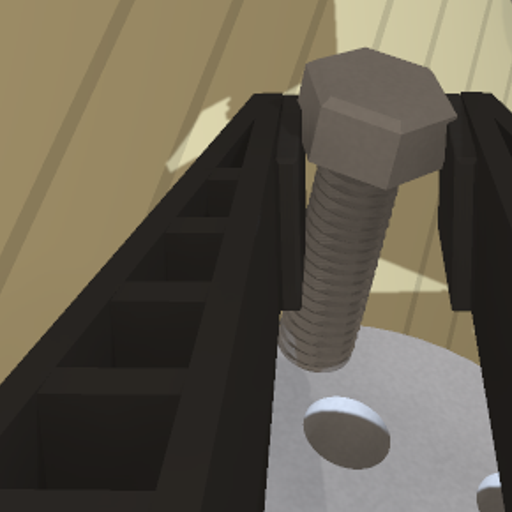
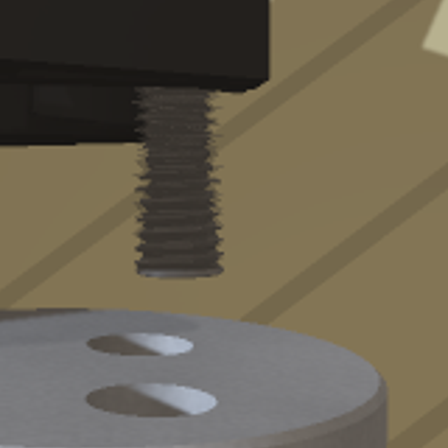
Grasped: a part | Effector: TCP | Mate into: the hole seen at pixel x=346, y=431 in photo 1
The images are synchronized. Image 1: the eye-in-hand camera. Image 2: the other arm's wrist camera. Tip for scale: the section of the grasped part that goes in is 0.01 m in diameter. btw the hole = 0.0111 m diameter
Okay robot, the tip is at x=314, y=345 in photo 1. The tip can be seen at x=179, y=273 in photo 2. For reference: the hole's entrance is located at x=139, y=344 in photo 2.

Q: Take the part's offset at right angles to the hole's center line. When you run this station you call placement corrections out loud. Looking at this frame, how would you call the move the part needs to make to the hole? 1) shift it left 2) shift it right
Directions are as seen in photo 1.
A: 2
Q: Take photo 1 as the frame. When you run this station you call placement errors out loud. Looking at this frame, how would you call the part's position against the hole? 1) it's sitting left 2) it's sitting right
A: 1
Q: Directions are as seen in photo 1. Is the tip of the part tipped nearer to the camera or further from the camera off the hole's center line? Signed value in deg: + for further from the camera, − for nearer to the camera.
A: 1
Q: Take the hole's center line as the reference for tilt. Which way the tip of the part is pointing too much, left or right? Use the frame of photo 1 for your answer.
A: It points too much to the right.
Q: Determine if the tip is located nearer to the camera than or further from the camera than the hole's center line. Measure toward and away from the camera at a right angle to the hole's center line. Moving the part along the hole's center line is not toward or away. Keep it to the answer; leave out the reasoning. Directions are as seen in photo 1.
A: further
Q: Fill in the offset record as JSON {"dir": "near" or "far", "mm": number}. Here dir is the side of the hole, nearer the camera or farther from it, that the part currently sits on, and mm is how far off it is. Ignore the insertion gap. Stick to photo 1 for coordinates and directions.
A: {"dir": "far", "mm": 5.2}
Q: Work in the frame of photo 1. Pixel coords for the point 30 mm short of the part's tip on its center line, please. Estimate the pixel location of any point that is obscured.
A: x=364, y=148
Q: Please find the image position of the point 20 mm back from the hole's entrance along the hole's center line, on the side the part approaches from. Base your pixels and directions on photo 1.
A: x=389, y=306
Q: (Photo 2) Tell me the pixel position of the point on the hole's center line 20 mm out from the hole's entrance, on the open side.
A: x=141, y=150
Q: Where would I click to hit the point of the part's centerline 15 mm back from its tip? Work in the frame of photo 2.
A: x=177, y=135
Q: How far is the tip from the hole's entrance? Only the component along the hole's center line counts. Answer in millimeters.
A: 6.3 mm
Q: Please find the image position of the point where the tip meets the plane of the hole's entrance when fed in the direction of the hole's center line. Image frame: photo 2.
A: x=178, y=330
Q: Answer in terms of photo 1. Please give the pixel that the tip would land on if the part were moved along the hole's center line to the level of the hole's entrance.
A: x=303, y=382
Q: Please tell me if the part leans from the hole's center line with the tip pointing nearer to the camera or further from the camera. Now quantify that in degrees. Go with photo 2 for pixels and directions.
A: nearer, 2 degrees
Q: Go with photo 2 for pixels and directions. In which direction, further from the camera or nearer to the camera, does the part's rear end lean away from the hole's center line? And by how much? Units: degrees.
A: further, 2 degrees
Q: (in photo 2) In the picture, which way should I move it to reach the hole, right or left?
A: left
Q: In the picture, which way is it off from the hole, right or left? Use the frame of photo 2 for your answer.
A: right
